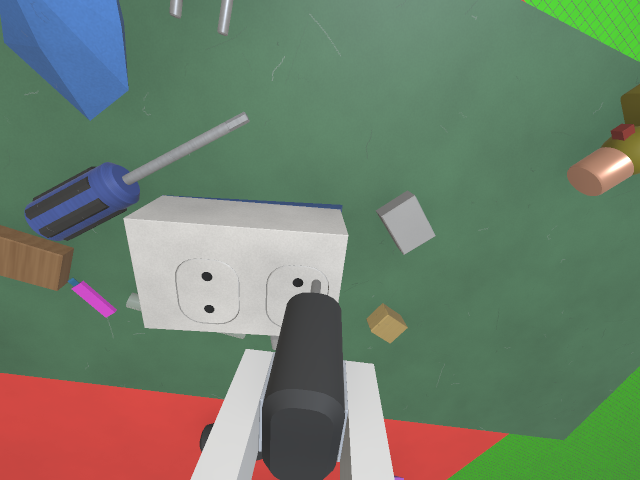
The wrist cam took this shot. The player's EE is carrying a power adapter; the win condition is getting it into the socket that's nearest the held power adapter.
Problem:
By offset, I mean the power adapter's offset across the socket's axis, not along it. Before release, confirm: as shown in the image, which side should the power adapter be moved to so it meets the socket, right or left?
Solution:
Left

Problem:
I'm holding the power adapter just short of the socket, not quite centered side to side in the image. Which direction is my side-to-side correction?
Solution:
Leftward.

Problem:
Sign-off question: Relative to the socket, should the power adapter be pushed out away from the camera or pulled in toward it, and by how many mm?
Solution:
Out away from the camera, 3.8 mm

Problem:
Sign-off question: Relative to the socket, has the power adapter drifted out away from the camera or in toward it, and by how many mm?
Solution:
In toward the camera, 3.8 mm

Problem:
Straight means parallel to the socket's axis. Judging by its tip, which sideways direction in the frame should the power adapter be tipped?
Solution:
Left
